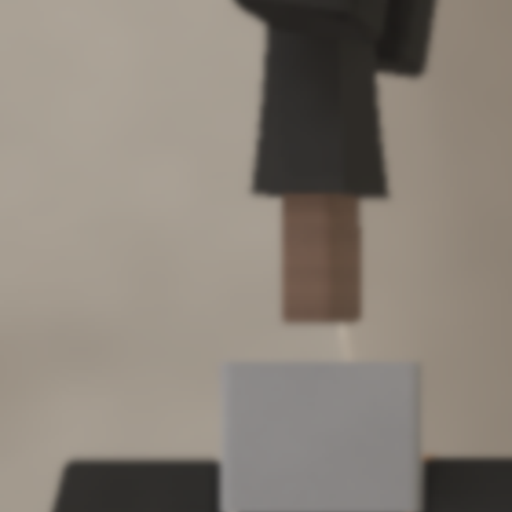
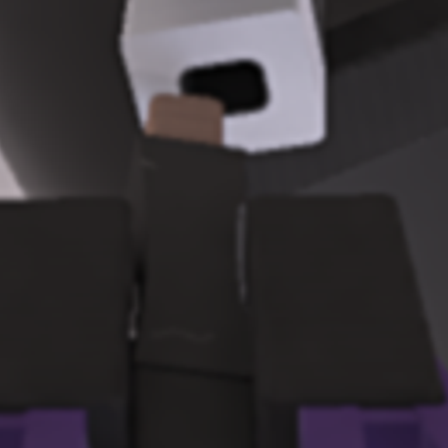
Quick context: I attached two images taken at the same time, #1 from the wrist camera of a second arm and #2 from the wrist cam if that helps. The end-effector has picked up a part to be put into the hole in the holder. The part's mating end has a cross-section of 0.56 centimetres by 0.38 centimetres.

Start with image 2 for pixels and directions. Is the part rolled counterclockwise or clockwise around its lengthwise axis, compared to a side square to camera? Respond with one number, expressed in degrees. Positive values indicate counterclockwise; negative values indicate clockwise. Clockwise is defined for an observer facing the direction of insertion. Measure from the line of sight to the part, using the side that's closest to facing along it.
-11
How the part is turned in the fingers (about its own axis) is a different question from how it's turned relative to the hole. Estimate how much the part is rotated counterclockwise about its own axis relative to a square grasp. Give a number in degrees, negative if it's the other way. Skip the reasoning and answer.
-11
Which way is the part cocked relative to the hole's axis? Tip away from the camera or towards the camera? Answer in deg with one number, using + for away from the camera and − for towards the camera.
1
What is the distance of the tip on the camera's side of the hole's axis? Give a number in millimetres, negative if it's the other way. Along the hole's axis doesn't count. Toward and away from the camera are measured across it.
-0.7
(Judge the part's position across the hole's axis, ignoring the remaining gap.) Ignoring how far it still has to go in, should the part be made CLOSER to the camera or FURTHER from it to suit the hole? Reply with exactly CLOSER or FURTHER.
CLOSER
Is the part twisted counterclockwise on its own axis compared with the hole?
no
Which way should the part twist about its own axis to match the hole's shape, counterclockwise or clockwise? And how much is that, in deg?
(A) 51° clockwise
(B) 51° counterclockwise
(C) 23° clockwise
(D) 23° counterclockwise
D
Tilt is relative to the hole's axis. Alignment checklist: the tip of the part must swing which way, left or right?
right
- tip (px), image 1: (321, 322)
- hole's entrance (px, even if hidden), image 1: (320, 367)
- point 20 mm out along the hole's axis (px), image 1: (319, 43)
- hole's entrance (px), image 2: (224, 90)
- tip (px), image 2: (183, 115)
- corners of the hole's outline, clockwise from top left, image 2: (177, 71), (259, 58), (270, 108), (189, 120)
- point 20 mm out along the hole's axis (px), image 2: (212, 249)
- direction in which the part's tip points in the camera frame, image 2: [0.00, -0.63, 0.78]
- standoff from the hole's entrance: 2.9 mm
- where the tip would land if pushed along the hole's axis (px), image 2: (185, 94)
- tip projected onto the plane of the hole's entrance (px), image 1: (322, 368)
